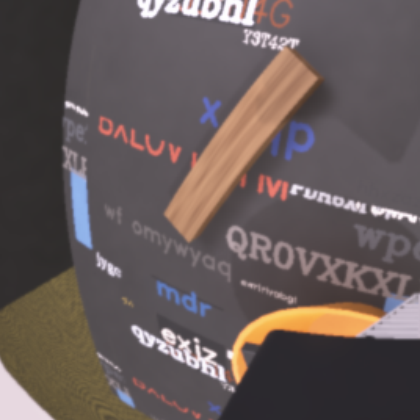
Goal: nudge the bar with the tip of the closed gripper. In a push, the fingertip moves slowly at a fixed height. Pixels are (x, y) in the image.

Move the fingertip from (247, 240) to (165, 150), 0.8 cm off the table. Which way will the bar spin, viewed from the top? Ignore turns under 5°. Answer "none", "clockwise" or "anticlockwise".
clockwise
